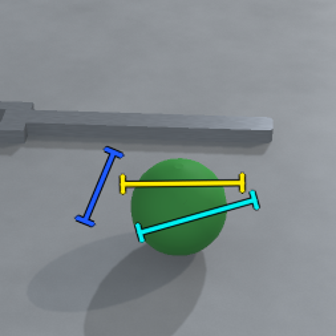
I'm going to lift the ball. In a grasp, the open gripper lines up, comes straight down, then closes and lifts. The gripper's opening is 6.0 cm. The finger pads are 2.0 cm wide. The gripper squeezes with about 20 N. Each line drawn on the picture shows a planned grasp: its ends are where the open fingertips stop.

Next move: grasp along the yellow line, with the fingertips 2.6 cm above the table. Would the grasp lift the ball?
Yes
